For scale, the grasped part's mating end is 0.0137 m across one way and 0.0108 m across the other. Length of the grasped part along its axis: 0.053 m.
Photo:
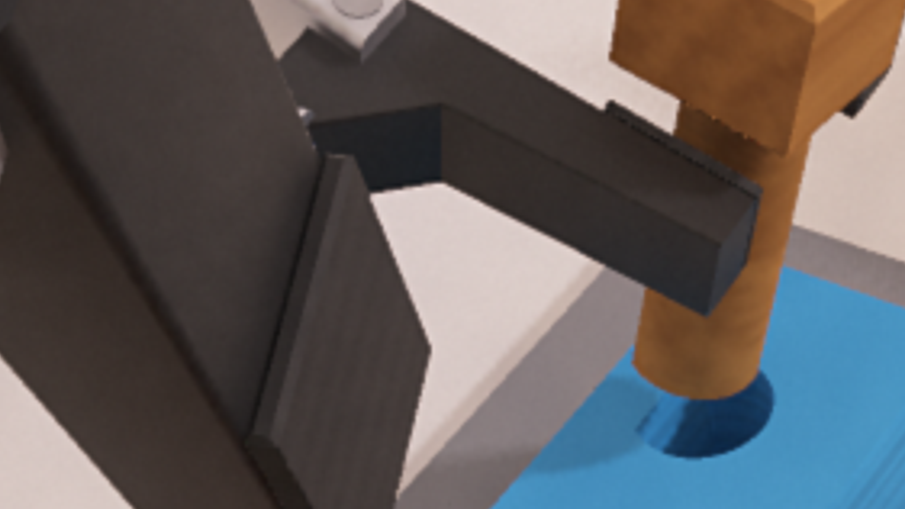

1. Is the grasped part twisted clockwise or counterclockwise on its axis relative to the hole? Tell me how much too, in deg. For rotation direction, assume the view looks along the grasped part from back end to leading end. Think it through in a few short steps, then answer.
Across its leading end, its midline runs from [650, 328] to [737, 377]
Matched to the hole, that would run from [650, 328] to [737, 377]
So it's rolled about 0°
Answer: 0°

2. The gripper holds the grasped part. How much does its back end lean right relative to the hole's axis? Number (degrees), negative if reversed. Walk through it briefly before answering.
Leading end at [693, 353]
30 mm back along its center line: [740, 125]
If it were straight, that would be at [646, 129]
The difference has a component of 92.6 px right
At about 10.62 px/mm, that's 92.6 / 10.62 = 8.7 mm
Its back end leans asin(8.7 / 30) = 17° that way, so its leading end points left
Answer: 17

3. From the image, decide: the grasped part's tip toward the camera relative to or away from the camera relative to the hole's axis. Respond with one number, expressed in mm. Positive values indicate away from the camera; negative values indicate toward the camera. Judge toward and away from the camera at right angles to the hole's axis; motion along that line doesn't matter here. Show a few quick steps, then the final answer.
Leading end at [693, 353], hole at [702, 405]
Gap along the axis ≈ 7.9 mm
Pushed straight in, it lands at [704, 405]
Its miss has a component of 0.0 px away from the camera
Scale that way ≈ 6.75 px/mm
Offset = 0.0 / 6.75 = 0.0 mm
Answer: 0.0

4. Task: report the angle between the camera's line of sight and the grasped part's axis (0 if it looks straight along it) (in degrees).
47

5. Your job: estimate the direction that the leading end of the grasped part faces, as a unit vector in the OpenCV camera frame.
[-0.25, 0.67, 0.70]

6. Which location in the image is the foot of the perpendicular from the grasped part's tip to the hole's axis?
[691, 353]
